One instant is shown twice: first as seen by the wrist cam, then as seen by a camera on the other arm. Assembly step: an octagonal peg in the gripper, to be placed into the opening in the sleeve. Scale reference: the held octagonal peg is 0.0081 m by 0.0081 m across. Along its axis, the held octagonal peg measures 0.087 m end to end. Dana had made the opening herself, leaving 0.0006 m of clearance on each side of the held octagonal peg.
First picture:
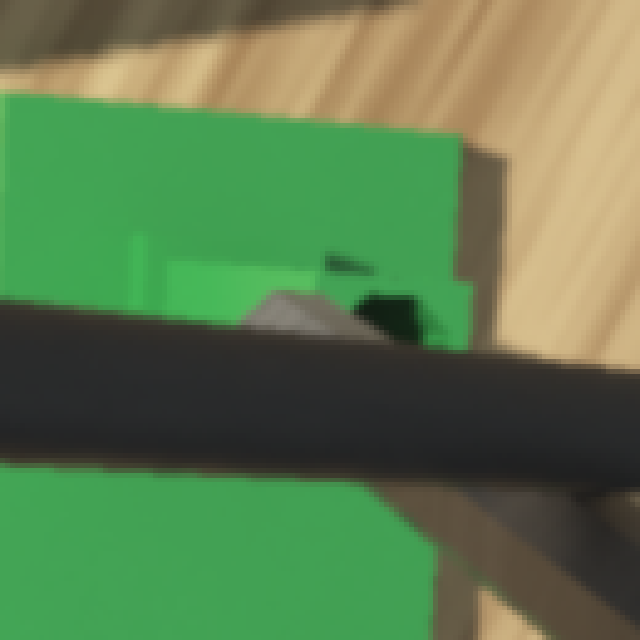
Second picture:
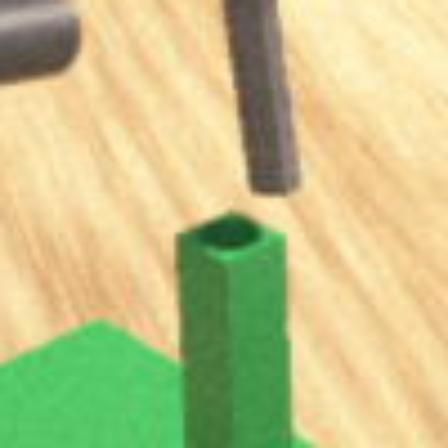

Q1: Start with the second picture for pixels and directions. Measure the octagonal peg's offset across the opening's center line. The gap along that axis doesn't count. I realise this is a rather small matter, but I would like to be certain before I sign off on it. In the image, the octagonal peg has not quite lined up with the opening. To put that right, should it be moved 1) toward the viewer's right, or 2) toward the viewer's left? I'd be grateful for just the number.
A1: 2
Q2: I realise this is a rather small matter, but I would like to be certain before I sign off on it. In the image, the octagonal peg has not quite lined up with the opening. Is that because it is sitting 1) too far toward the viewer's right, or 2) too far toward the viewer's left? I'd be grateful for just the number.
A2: 1
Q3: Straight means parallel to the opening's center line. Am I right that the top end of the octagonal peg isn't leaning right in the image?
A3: Yes
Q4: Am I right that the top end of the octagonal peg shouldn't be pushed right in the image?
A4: No
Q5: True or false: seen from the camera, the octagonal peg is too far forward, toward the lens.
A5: False
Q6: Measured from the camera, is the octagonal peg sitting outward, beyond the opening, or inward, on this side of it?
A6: Outward
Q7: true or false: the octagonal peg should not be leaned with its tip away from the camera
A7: false
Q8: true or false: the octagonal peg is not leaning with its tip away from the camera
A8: true
